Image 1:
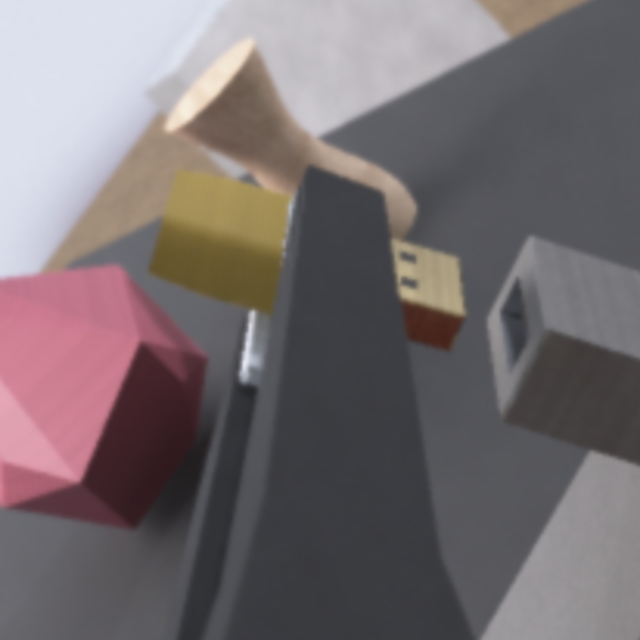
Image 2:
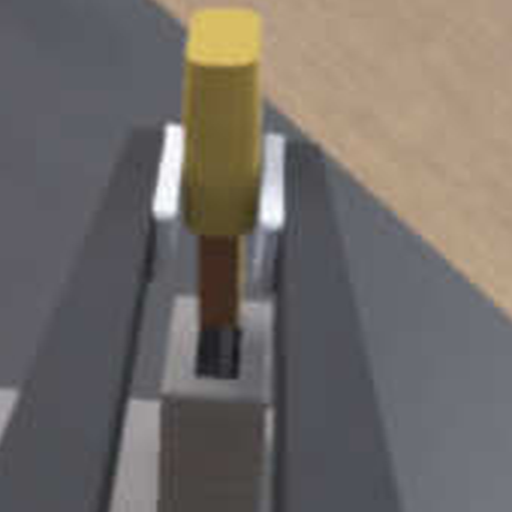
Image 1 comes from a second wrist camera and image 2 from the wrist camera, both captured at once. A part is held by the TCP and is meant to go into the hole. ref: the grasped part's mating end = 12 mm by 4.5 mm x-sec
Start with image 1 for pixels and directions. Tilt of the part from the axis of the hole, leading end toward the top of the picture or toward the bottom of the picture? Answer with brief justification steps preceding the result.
Leading end at (455,304)
30 mm back along its center line: (168,221)
If it were straight, that would be at (171,210)
The difference has a component of 11.2 px toward the bottom of the picture
At about 10.11 px/mm, that's 11.2 / 10.11 = 1.1 mm
Its rear end leans asin(1.1 / 30) = 2° that way, so its leading end points toward the top of the picture
Answer: Up
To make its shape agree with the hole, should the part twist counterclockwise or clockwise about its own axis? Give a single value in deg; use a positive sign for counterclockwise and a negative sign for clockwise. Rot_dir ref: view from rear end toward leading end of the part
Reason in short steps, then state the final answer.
Across its leading end, its midline runs from (447,322) to (463,285)
Matched to the hole, that would run from (447,322) to (463,285)
So it's rolled about 0°
Answer: 0
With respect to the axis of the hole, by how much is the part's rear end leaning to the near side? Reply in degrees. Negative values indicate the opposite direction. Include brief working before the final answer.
If it were straight, the part would be seen about 77° from end-on
It's seen about 78° from end-on
Its rear end leans 78 - 77 = 1° to the far side, so its leading end points to the near side
Answer: -1
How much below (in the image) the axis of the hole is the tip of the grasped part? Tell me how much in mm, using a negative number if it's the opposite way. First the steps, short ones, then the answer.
Leading end at (455,304), hole at (514,324)
Gap along the axis ≈ 6.3 mm
Pushed straight in, it lands at (513,323)
Its miss has a component of 0.5 px toward the top of the picture
Scale that way ≈ 9.91 px/mm
Offset = 0.5 / 9.91 = 0.1 mm
Answer: -0.1
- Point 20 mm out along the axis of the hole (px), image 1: (327,262)
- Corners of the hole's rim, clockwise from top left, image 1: (518,273), (530,337), (509,377), (499,312)
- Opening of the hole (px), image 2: (218,344)
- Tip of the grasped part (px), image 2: (221,296)
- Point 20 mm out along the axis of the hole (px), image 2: (228,187)
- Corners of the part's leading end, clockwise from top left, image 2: (204,266), (243,267), (240,329), (197,328)
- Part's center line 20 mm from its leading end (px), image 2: (223,132)
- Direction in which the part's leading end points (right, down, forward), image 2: [0.02, 0.87, 0.49]
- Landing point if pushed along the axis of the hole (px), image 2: (218,343)
